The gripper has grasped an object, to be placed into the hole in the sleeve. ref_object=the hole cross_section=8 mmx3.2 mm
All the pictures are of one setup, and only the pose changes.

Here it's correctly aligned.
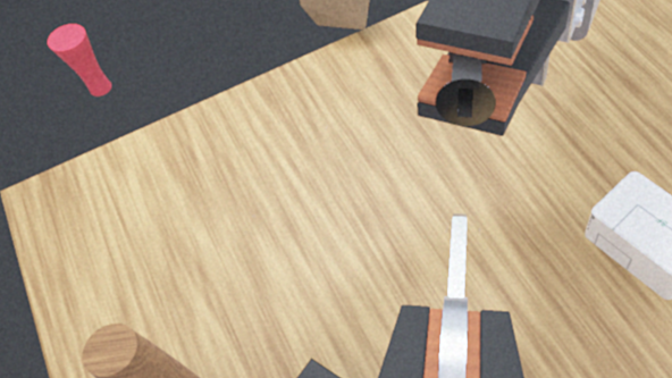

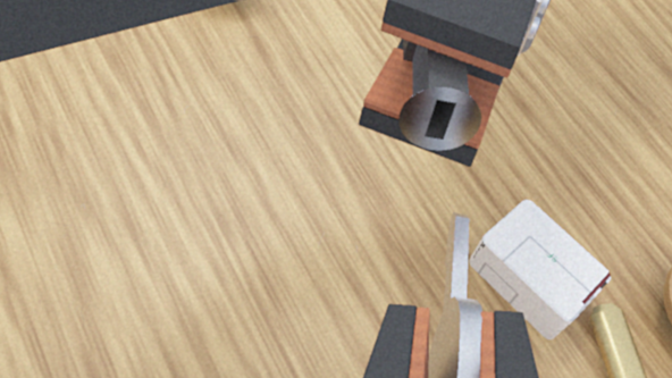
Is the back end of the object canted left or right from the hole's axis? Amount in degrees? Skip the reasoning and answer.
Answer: 5° left
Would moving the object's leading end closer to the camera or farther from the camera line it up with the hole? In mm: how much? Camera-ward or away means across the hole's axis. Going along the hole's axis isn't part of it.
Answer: 23.7 mm closer
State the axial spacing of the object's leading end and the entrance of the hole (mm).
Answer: 0.3

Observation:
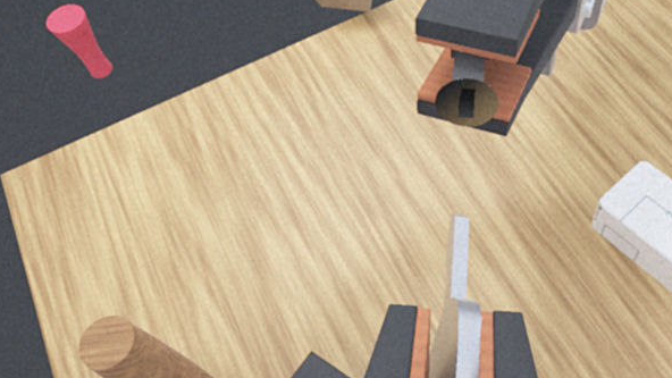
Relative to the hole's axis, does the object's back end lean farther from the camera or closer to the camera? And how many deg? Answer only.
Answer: 2° closer
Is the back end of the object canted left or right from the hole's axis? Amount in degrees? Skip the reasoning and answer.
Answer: 1° right
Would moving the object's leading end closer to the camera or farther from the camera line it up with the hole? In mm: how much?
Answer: 3.6 mm closer
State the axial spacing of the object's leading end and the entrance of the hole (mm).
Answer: 27.5

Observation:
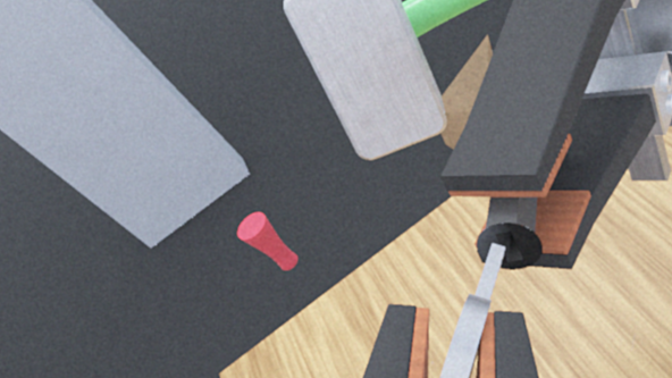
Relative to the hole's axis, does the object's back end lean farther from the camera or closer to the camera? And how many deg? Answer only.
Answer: 7° closer
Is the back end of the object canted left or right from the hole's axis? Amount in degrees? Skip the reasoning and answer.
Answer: 6° left
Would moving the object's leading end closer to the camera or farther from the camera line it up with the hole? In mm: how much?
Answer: 4.8 mm farther
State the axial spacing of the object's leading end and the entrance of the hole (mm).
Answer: 6.1

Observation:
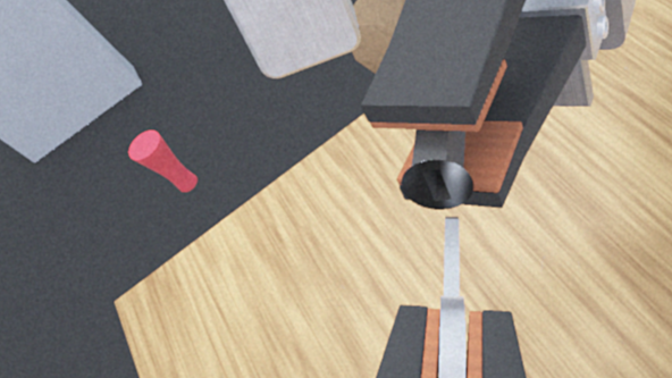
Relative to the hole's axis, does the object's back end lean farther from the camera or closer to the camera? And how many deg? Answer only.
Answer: 2° closer
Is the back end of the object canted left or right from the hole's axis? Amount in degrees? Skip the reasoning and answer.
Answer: 2° right
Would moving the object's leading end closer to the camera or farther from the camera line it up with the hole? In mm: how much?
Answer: 6.6 mm closer
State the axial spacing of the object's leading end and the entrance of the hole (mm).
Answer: 2.4

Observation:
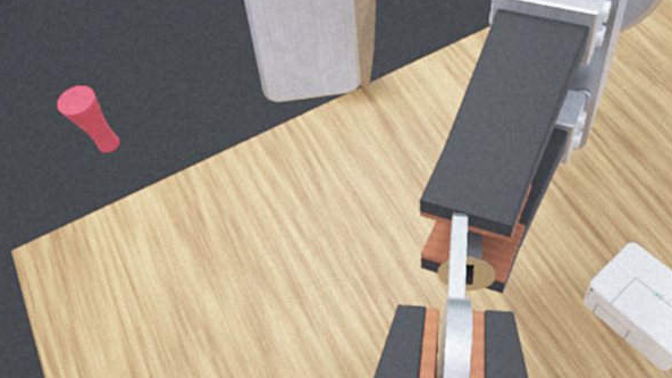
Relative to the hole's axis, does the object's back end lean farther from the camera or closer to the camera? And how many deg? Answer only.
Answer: 1° closer
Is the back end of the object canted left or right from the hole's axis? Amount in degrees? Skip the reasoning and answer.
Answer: 0°
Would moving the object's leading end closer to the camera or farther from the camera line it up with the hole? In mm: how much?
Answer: 31.9 mm farther
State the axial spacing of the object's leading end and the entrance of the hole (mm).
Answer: 9.9

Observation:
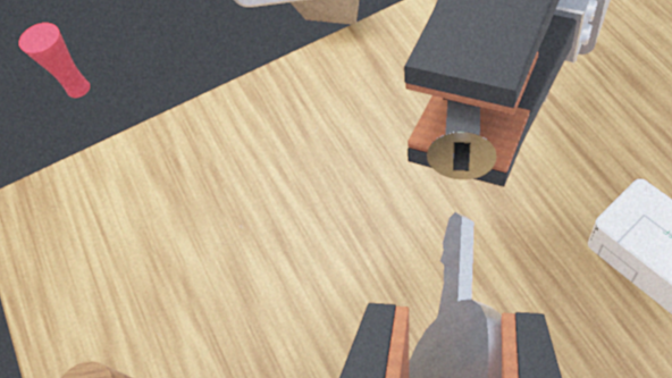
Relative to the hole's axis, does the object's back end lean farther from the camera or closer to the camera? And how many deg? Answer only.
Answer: 2° closer
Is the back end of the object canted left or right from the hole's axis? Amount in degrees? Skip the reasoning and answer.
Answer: 0°
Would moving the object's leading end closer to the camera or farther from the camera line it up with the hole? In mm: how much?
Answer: 4.0 mm closer
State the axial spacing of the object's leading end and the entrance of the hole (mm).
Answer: 11.6

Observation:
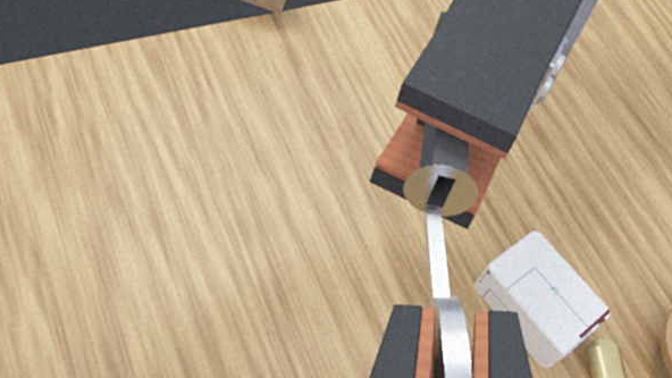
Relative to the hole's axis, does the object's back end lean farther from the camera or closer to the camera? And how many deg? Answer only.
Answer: 1° farther
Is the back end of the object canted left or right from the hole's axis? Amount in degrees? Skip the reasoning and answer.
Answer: 8° right
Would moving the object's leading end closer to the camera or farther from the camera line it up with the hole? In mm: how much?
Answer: 5.8 mm closer
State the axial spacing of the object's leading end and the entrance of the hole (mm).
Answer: 0.3
